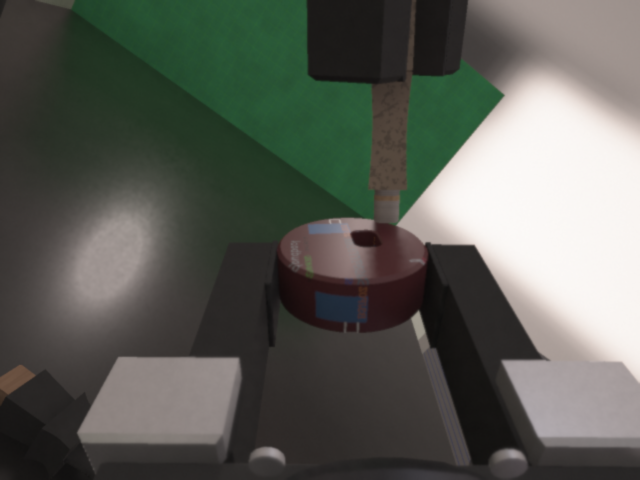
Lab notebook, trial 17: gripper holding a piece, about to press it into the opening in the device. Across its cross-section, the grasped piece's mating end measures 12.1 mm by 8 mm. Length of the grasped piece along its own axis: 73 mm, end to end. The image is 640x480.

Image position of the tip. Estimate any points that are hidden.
(385, 219)
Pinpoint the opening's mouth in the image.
(366, 238)
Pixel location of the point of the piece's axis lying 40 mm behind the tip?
(390, 91)
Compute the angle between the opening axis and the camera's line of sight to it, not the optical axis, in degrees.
66.2°
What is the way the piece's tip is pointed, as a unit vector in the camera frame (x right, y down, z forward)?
[0.01, 0.97, 0.25]
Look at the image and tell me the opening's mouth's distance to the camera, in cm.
13.3 cm
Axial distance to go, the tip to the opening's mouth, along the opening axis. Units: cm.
0.1 cm
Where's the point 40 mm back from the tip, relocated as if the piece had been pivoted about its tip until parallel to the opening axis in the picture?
(394, 92)
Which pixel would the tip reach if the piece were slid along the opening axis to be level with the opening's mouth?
(385, 223)
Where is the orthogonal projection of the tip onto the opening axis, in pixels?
(366, 233)
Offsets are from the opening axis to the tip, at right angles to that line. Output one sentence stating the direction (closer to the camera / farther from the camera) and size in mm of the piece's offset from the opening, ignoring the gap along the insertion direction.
The piece is 13 mm farther from the camera.
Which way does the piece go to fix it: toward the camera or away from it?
Toward the camera, 13 mm.
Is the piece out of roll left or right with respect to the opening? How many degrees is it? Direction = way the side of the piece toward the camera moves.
Left, 11.9°
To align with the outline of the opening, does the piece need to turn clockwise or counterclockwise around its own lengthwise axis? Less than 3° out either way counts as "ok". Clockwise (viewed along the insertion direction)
Counterclockwise
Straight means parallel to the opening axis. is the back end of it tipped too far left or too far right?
left
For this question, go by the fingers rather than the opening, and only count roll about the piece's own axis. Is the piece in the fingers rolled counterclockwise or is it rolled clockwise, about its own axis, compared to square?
Counterclockwise
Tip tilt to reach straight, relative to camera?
9.8° away from the camera.
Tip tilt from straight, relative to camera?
9.8° toward the camera.
